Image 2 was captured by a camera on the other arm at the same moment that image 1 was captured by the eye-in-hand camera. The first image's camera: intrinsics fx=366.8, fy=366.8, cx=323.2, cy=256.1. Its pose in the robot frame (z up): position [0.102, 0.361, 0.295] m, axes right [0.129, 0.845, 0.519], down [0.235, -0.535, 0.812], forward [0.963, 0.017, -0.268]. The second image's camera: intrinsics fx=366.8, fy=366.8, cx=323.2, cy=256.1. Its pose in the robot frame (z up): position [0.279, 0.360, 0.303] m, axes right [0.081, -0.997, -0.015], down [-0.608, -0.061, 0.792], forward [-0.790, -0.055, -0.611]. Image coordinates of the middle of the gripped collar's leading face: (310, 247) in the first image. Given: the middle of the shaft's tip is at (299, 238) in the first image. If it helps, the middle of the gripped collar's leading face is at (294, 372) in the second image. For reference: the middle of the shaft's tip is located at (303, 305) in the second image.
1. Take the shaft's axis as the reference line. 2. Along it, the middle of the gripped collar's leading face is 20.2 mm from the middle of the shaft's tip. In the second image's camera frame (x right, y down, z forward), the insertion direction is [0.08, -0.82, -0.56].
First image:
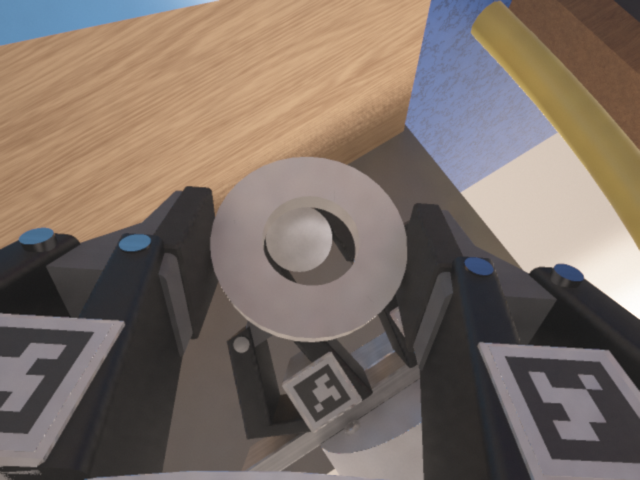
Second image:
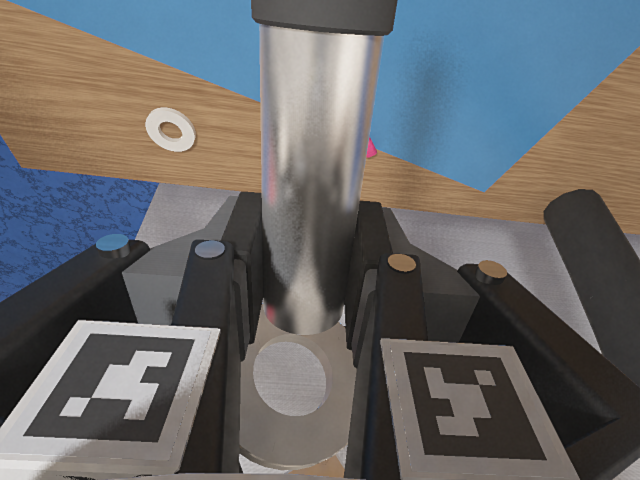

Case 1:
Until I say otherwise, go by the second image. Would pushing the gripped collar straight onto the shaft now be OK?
No. Tilt the gripped collar's rear end 15 degrees right and 18 degrees towards the camera, pivoting on its leading end. Shift the gripped collar 1 mm right and 4 mm away from the camera. Then slide it straight on.

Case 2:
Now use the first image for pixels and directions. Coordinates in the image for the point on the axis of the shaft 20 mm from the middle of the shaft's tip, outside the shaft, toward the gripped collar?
(296, 236)

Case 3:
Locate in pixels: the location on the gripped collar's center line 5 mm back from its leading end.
(311, 239)

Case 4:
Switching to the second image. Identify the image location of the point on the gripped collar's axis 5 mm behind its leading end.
(289, 378)

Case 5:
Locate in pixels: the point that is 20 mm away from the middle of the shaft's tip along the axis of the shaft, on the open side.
(299, 360)

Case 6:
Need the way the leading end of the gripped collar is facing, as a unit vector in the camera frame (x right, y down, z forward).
[0.34, -0.57, -0.75]

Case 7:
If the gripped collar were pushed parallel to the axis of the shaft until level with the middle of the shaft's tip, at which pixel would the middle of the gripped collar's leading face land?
(297, 316)

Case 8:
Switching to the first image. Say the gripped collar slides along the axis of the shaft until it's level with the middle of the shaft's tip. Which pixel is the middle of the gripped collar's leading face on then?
(310, 247)

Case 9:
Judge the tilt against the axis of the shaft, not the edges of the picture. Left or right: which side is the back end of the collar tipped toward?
Right

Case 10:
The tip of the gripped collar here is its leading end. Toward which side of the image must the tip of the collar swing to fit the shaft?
Right

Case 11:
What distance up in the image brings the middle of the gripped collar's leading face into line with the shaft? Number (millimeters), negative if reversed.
3

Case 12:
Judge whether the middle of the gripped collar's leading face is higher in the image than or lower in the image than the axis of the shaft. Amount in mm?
3 mm lower
